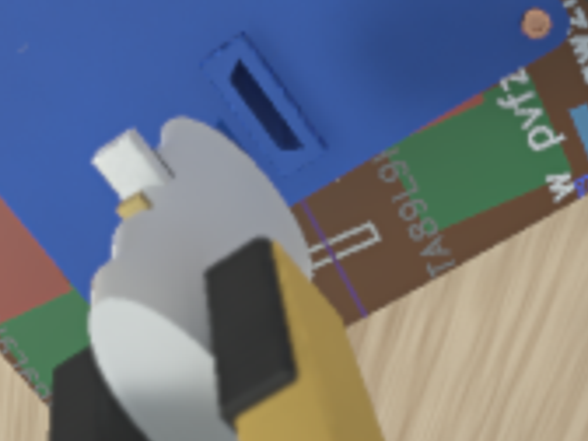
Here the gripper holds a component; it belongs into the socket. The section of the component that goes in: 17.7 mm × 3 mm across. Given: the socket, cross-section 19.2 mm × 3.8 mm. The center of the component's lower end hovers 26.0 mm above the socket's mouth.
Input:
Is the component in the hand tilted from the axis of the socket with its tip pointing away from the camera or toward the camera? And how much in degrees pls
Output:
Toward, 0.1°
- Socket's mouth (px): [263, 109]
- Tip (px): [248, 169]
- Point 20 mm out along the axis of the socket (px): [252, 153]
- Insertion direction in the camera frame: [0.20, -0.49, 0.85]
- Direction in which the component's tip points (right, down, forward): [0.20, -0.49, 0.85]
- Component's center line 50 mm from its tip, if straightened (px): [200, 352]
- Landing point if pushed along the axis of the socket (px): [263, 110]
